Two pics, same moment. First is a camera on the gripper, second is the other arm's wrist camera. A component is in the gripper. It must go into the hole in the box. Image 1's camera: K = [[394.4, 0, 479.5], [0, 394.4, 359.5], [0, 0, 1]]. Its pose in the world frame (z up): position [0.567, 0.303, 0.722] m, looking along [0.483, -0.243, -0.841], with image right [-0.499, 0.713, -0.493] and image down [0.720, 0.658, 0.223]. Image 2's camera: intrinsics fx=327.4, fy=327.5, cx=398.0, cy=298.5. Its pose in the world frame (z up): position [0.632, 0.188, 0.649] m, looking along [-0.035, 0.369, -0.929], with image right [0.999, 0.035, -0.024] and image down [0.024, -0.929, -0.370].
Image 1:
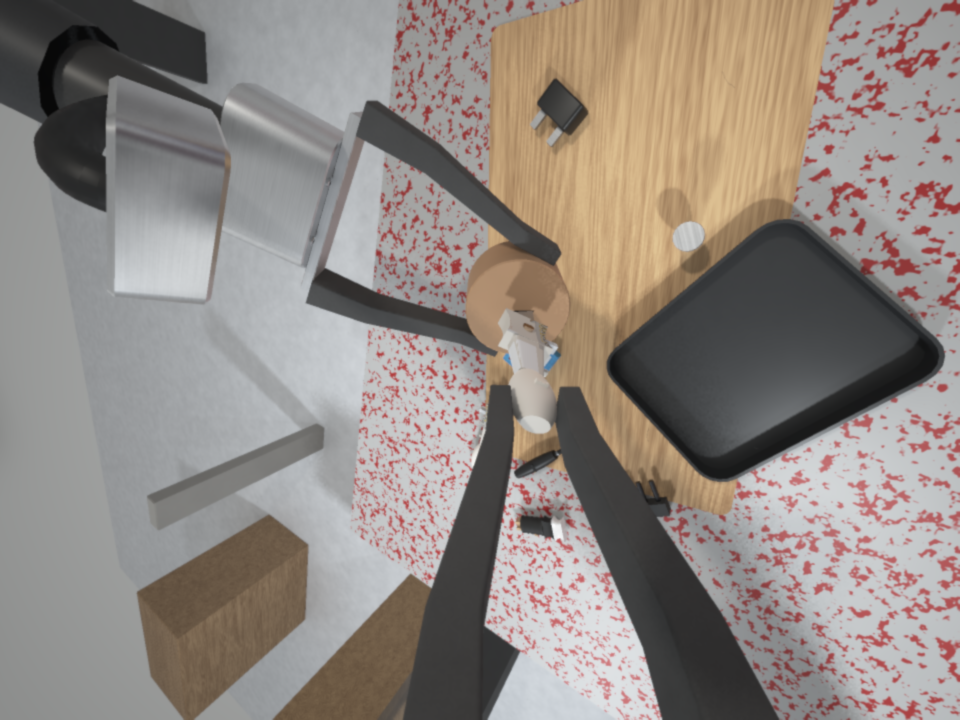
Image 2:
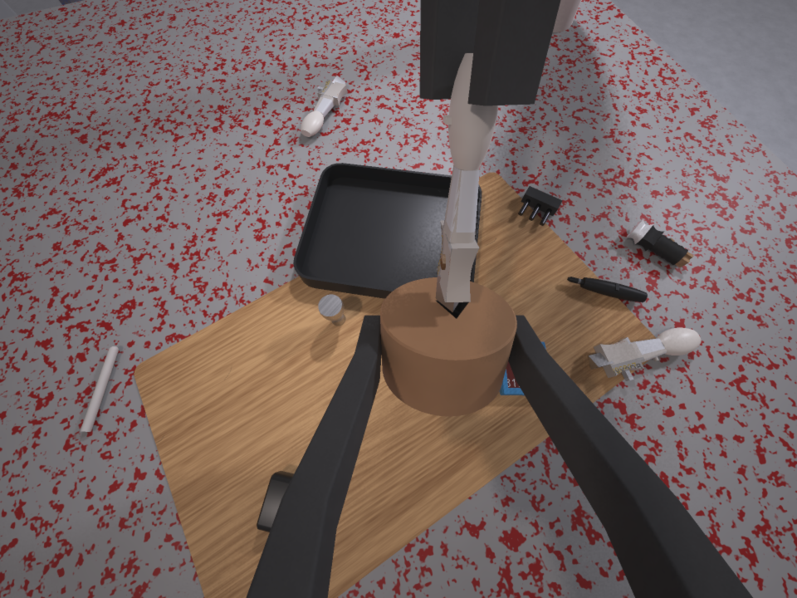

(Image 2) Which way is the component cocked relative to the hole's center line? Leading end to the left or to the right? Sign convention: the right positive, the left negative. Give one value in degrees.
-0.5
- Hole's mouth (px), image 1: [519, 318]
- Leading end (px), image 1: [521, 316]
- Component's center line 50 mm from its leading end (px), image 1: [527, 361]
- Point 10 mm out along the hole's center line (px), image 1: [521, 325]
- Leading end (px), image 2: [449, 303]
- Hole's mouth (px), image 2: [453, 306]
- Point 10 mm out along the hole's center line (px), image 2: [455, 288]
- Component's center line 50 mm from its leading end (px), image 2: [462, 201]
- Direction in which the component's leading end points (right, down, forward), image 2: [0.00, 0.81, 0.58]
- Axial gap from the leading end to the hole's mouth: 0.18 cm
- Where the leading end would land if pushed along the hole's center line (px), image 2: [449, 306]
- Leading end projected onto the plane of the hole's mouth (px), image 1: [521, 315]
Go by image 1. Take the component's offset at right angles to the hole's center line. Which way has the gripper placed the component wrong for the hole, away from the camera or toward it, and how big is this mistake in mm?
Toward the camera, 1.5 mm.
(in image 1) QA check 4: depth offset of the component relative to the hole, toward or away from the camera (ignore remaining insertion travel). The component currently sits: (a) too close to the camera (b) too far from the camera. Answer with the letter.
a
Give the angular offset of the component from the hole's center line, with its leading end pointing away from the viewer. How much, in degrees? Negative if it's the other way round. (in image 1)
+0.5
